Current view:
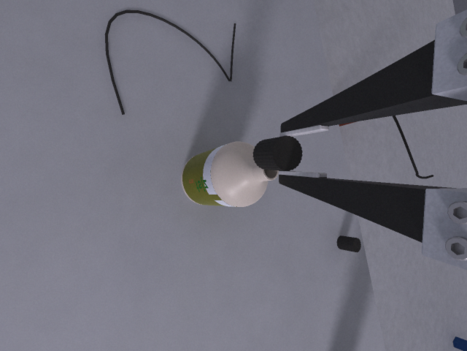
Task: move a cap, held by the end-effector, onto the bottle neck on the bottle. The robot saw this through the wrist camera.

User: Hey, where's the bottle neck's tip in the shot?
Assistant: (270, 169)
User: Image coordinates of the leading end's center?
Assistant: (266, 154)
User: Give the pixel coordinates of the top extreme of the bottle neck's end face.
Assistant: (269, 159)
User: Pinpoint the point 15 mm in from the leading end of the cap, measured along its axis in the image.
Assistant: (278, 153)
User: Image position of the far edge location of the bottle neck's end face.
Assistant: (278, 168)
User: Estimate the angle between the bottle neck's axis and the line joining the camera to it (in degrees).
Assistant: 42
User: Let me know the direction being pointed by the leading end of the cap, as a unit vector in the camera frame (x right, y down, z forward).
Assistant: [-0.36, -0.05, 0.93]
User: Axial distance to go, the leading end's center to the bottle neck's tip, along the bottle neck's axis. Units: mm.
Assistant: 4 mm
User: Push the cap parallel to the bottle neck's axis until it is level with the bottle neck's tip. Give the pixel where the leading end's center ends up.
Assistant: (262, 155)
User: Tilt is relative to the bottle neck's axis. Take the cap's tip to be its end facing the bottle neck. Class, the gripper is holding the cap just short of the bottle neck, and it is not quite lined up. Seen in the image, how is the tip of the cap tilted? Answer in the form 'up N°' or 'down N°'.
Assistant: up 5°
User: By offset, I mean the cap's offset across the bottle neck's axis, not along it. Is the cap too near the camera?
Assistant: Yes
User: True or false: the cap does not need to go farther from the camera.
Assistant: False
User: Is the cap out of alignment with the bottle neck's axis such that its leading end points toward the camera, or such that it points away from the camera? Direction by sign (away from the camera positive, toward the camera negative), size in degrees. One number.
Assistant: 13
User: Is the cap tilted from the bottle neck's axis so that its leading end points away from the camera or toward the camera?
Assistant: Away
